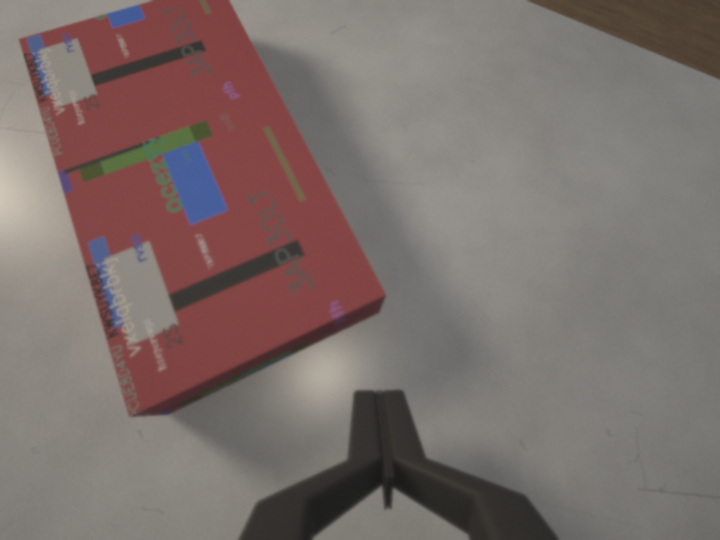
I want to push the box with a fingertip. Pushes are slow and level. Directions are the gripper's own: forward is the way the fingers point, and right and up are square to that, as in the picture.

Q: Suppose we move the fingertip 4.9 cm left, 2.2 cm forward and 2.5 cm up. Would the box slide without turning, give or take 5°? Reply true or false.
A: false

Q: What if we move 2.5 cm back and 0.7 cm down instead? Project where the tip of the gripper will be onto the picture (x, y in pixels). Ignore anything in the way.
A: (385, 501)

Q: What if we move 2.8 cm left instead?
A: (279, 405)
